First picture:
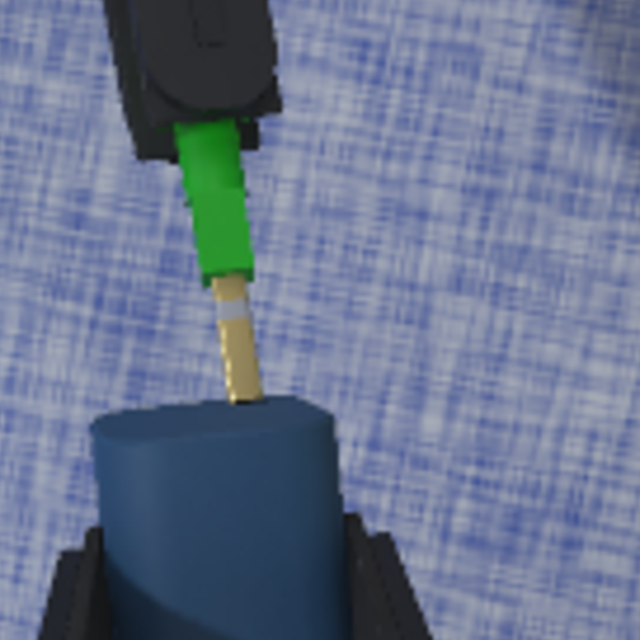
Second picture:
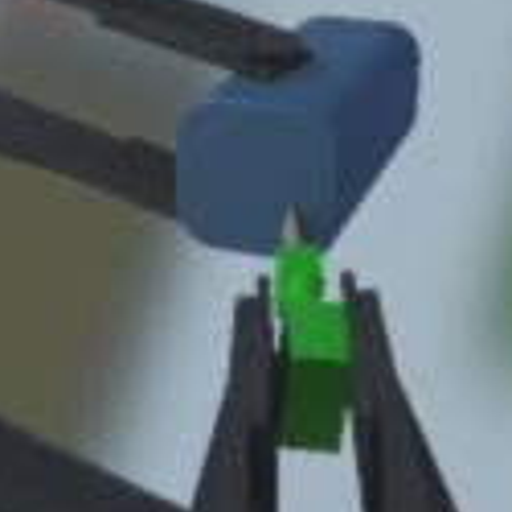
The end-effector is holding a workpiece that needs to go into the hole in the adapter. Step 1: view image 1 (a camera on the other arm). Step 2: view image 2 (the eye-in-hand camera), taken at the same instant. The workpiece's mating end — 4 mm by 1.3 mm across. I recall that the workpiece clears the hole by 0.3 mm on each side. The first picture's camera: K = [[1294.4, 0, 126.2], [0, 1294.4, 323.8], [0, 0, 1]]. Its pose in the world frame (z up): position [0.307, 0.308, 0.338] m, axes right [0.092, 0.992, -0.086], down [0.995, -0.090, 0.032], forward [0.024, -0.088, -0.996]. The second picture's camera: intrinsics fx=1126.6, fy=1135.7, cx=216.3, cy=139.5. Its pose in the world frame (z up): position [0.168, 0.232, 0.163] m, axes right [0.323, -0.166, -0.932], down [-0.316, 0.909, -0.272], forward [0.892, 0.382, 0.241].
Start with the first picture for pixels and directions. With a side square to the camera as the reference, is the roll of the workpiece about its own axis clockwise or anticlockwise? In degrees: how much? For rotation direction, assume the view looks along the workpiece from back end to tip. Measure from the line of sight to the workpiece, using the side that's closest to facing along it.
Unclear from this view: probably between 45.0° clockwise and 17.0° anticlockwise. I'd look again from closer, or from another side.
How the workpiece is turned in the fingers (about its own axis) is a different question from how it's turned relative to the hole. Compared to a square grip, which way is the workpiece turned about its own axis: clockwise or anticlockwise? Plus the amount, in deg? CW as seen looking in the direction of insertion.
Hard to tell from this view: somewhere between 27.0° clockwise and 10.0° anticlockwise. I'd look again from closer, or from another side.
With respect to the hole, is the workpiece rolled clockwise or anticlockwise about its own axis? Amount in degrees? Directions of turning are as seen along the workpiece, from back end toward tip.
Unclear from this view: probably between 28.0° clockwise and 9.0° anticlockwise. A closer look or another angle would help.
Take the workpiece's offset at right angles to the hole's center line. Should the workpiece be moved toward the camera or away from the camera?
away from the camera
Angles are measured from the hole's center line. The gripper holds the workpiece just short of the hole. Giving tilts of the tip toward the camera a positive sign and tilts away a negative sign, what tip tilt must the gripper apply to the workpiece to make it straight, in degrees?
-20.5°
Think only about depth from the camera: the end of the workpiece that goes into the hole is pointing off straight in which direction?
Toward the camera
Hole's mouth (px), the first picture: (249, 402)
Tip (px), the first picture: (246, 400)
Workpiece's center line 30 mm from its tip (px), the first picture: (210, 159)
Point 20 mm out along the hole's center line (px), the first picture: (234, 227)
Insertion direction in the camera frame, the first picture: [0.10, 0.99, 0.06]
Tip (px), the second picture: (289, 222)
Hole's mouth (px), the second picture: (296, 225)
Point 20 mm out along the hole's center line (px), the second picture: (252, 280)
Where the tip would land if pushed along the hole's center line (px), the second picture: (290, 221)
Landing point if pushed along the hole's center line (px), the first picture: (246, 404)
